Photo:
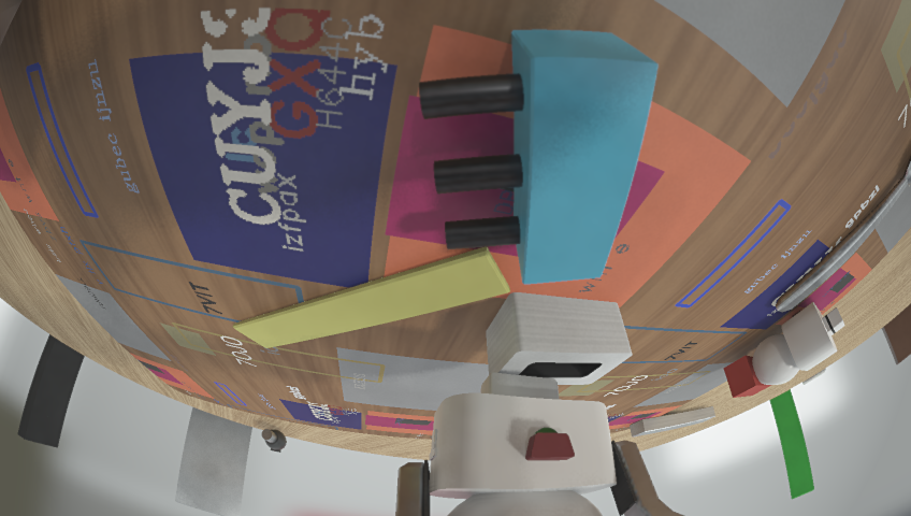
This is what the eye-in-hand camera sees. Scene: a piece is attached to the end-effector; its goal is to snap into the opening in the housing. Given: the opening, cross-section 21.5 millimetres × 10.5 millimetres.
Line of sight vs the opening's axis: 71°
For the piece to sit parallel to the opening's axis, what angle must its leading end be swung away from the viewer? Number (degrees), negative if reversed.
-6
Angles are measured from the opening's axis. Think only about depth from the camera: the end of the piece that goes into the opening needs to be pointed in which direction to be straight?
Toward the camera
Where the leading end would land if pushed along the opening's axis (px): [518, 378]
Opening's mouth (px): [560, 370]
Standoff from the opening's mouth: 1.1 mm
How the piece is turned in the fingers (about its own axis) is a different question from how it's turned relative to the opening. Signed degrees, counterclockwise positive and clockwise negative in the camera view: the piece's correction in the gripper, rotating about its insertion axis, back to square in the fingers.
13°
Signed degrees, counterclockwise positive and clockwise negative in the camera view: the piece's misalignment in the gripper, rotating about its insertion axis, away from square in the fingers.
-13°
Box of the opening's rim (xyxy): [515, 361, 605, 377]
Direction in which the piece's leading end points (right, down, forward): [0.04, -0.70, 0.71]
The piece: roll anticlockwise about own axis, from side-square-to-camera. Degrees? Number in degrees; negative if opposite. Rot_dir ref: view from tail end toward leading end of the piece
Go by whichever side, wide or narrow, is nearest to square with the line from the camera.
-24
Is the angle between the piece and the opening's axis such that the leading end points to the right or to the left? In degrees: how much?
2° right
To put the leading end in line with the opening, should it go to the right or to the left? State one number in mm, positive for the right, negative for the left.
+11.1
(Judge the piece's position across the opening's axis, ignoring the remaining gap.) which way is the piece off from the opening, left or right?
left
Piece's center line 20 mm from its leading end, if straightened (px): [526, 457]
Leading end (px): [519, 381]
